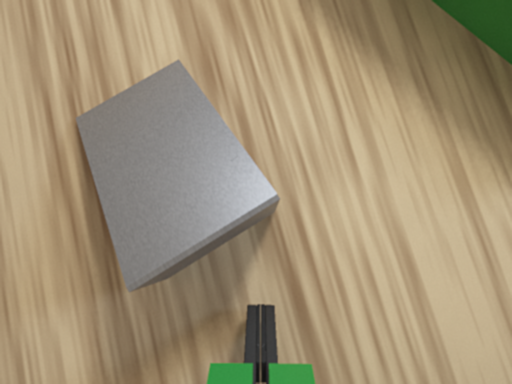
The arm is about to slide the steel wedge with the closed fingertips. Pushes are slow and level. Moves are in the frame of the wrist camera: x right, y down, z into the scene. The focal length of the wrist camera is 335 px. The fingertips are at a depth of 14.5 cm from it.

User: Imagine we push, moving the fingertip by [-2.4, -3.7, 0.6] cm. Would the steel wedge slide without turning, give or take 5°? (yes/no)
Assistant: yes

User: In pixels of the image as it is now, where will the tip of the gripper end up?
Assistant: [208, 227]

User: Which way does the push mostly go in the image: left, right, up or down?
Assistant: up

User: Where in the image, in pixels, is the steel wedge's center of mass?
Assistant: [180, 181]

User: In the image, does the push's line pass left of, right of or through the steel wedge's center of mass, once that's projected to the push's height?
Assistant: Through it

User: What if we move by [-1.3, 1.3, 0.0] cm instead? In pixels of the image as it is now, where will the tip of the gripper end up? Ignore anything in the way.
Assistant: [231, 342]
